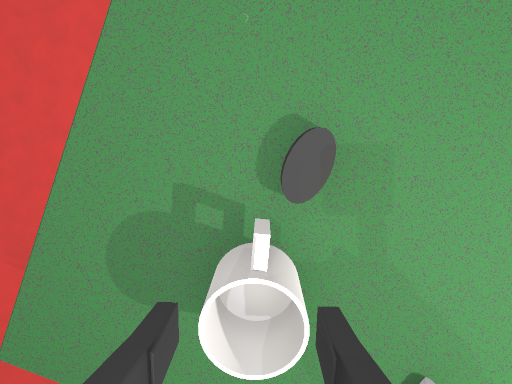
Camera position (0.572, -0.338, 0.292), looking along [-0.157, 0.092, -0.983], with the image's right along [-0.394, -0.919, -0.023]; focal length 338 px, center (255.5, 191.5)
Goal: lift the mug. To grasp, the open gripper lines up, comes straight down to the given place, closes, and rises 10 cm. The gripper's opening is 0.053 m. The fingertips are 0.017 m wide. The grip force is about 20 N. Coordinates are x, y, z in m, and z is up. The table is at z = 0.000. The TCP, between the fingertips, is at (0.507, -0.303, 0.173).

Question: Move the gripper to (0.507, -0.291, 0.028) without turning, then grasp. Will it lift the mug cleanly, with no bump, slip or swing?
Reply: Yes.

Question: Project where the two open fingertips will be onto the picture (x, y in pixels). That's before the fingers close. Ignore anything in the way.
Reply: (209, 226) and (275, 228)
